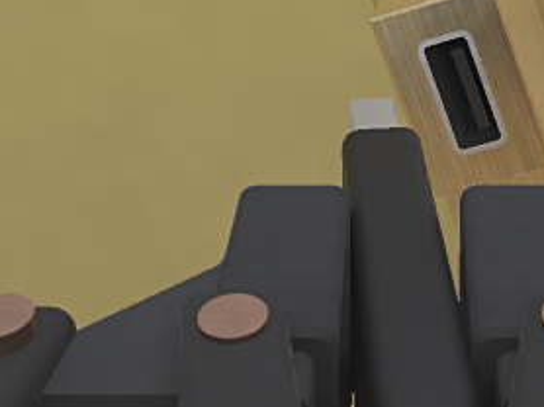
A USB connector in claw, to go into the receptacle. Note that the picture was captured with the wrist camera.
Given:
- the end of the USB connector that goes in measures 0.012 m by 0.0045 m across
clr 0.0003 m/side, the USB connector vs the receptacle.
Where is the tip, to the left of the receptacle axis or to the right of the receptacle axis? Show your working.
Tip at (371, 151), receptacle at (462, 93)
Gap along the axis ≈ 13.6 mm
Pushed straight in, it lands at (393, 101)
Its miss has a component of 61.1 px to the left
Scale that way ≈ 8.97 px/mm
Offset = 61.1 / 8.97 = 6.8 mm
Answer: Left

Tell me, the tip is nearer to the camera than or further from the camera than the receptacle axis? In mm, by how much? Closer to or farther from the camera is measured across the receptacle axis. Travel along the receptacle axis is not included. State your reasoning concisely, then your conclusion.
Tip at (371, 151), receptacle at (462, 93)
Gap along the axis ≈ 13.6 mm
Pushed straight in, it lands at (393, 101)
Its miss has a component of 33.1 px further from the camera
Scale that way ≈ 8.37 px/mm
Offset = 33.1 / 8.37 = 4.0 mm
Answer: Further, 4.0 mm

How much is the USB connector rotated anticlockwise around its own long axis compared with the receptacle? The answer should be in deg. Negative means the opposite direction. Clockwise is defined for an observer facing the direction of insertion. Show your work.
Across its tip, its midline runs from (349, 152) to (393, 150)
Matched to the receptacle, that would run from (350, 159) to (392, 143)
So it's rolled about 20° clockwise
Answer: -20

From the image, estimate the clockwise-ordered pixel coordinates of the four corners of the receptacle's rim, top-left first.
(422, 47), (465, 35), (502, 138), (459, 150)

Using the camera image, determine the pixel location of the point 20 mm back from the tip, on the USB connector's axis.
(389, 267)

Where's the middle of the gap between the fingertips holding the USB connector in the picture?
(405, 295)

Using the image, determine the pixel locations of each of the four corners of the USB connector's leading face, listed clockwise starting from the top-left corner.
(348, 98), (393, 96), (393, 203), (349, 205)

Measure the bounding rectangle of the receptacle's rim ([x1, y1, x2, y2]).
[422, 35, 502, 150]

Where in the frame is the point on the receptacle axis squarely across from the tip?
(447, 143)

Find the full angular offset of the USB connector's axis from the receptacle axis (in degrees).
16°
